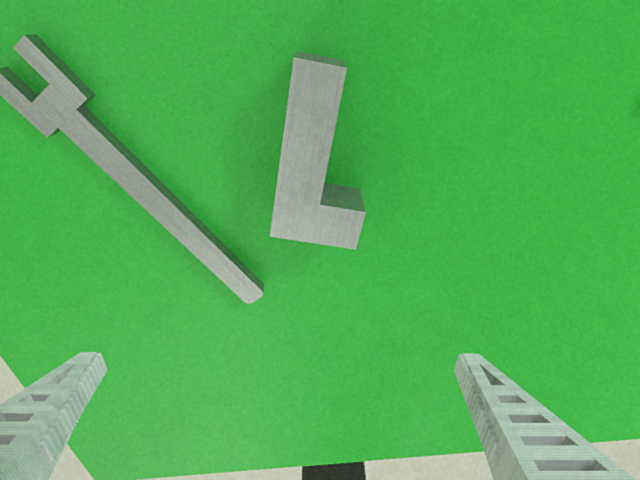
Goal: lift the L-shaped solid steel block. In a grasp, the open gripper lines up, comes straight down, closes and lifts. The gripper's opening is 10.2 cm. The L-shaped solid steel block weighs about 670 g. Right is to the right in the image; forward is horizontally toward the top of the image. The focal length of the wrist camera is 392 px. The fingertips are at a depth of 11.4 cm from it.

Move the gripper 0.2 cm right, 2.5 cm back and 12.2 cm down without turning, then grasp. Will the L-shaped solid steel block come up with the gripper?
No
